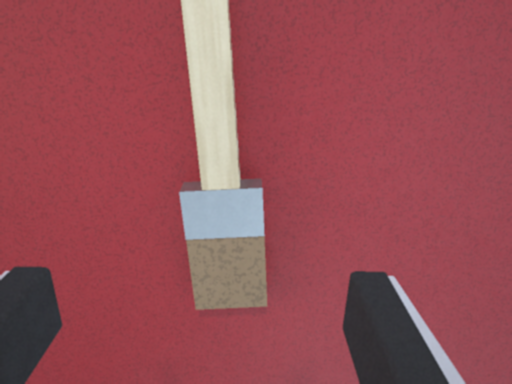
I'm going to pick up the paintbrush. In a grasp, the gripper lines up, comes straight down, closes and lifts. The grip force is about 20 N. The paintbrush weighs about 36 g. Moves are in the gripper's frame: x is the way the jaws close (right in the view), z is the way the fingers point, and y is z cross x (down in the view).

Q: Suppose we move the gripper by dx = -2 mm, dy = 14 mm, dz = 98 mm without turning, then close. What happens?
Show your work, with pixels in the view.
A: Open fingertips: (155, 190) and (290, 192)
Their height above the table: 9 mm
Way in: clear.
The fingers overlap it by 4 mm from their tips.
Width at the pads: 39 mm
Once gripped, the pads press on it head-on.
Weight: about 36 g
Center of mass: (222, 192), 2 mm horizontally from the middle of where it's gripped
The pads can hold that.
Answer: It's held firmly, and lifts cleanly.
